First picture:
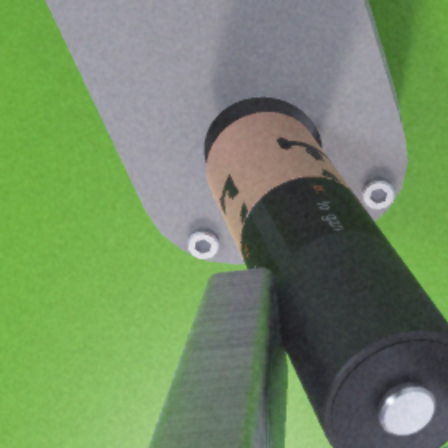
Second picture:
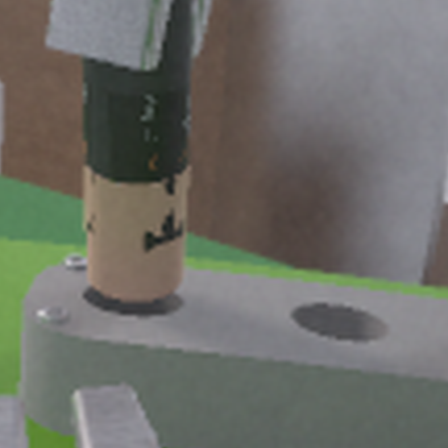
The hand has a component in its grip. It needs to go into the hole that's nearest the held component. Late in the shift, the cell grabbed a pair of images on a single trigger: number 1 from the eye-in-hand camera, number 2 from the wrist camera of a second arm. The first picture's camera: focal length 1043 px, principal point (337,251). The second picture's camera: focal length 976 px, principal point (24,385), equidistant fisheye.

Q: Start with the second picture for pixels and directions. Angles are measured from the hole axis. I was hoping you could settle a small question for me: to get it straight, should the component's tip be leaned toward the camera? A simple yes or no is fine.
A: Yes
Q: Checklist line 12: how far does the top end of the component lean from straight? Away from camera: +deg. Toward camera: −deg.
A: -15.2°
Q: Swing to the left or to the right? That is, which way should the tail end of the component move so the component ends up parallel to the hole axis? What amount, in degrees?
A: Right, 3.3 deg
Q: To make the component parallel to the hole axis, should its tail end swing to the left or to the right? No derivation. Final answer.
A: Right
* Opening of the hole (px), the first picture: (263,151)
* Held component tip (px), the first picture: (262,164)
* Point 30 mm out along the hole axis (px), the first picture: (256,283)
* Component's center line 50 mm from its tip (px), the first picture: (403,404)
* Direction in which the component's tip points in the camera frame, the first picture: [-0.30, -0.48, 0.83]
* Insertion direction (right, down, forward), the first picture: [-0.04, -0.53, 0.85]
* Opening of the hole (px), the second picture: (133,298)
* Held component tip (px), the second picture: (135,275)
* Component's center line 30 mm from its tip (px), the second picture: (136,86)
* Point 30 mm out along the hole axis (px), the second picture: (149,97)
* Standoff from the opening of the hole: 3.5 mm
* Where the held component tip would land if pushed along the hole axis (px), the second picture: (133,297)
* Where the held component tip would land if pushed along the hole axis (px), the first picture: (263,151)
